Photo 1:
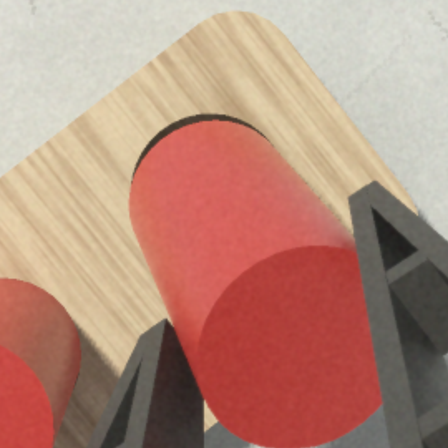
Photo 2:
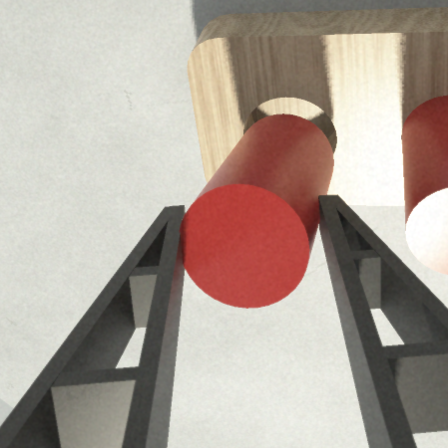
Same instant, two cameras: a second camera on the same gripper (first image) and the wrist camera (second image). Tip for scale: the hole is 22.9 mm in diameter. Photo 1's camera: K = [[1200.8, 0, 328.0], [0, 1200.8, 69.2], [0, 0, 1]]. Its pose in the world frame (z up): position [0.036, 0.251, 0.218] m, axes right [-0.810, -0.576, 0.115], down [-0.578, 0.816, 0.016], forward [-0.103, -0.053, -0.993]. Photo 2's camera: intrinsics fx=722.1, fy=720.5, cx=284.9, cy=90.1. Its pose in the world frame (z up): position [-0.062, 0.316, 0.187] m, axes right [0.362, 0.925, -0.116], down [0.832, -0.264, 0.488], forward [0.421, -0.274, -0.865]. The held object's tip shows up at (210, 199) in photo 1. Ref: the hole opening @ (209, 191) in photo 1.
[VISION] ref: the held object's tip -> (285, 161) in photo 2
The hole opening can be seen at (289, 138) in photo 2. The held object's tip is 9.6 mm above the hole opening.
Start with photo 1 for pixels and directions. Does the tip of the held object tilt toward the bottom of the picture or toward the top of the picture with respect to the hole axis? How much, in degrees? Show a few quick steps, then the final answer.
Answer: Tip at (210, 199)
30 mm back along its center line: (264, 285)
If it were straight, that would be at (215, 232)
The difference has a component of 56.1 px toward the bottom of the picture
At about 8.74 px/mm, that's 56.1 / 8.74 = 6.4 mm
Its rear end leans asin(6.4 / 30) = 12° that way, so its tip points toward the top of the picture
Answer: 12° up
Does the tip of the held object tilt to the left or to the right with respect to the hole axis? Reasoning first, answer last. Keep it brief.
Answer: Tip at (210, 199)
30 mm back along its center line: (264, 285)
If it were straight, that would be at (215, 232)
The difference has a component of 50.1 px to the right
At about 8.78 px/mm, that's 50.1 / 8.78 = 5.7 mm
Its rear end leans asin(5.7 / 30) = 11° that way, so its tip points to the left
Answer: Left
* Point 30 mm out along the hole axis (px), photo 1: (213, 220)
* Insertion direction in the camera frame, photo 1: [-0.11, -0.02, 0.99]
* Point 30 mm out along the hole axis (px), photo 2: (273, 217)
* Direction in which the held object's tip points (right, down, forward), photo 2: [0.15, -0.22, 0.96]
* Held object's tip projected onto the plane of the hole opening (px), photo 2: (289, 138)
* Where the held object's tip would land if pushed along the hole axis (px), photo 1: (209, 191)
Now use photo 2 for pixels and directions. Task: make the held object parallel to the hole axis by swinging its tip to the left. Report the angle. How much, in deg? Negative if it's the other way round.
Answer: 5
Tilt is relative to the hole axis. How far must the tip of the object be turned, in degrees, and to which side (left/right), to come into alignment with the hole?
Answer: 5 degrees, left
